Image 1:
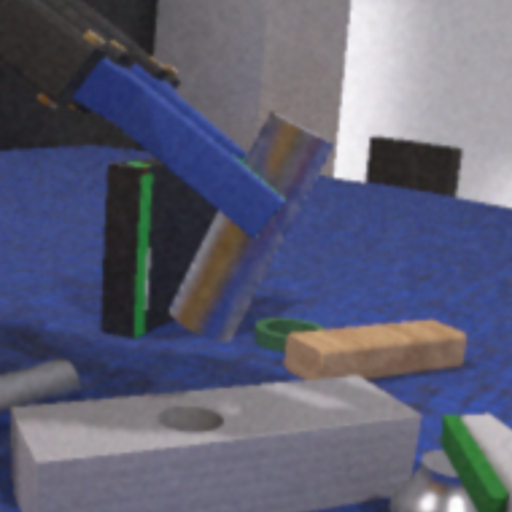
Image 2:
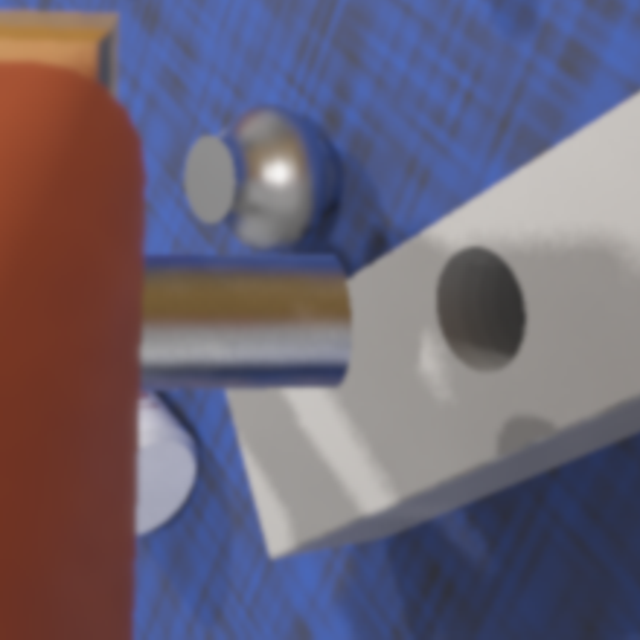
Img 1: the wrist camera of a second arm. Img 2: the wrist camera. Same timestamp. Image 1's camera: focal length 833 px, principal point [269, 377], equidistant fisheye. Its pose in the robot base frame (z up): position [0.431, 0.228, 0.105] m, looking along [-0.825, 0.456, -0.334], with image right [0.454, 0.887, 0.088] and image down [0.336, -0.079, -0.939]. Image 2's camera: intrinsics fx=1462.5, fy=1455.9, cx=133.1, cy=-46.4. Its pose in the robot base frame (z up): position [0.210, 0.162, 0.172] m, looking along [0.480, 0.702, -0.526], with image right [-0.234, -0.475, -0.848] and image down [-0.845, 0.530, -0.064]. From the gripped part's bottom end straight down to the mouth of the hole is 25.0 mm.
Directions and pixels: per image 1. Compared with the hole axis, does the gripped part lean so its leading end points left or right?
Left
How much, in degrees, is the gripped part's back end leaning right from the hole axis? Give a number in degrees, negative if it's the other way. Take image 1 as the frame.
22
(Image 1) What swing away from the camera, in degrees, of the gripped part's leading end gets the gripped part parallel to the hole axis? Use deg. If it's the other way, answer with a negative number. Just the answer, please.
-2
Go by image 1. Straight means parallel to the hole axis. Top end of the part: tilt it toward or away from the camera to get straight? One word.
away
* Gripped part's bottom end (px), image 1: [200, 323]
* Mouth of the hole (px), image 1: [190, 418]
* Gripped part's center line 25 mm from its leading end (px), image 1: [247, 232]
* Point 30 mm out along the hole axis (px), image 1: [197, 303]
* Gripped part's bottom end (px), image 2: [331, 320]
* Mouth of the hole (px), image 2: [479, 309]
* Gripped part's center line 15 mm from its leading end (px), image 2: [217, 321]
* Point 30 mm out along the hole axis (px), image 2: [305, 324]
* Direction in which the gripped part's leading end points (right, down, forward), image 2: [0.99, 0.03, 0.16]
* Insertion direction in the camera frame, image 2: [0.85, 0.06, 0.53]
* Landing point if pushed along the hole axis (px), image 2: [474, 307]
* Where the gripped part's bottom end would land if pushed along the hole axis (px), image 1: [194, 419]
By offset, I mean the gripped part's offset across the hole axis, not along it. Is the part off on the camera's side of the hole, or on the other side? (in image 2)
the other side
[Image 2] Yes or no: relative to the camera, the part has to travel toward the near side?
Yes
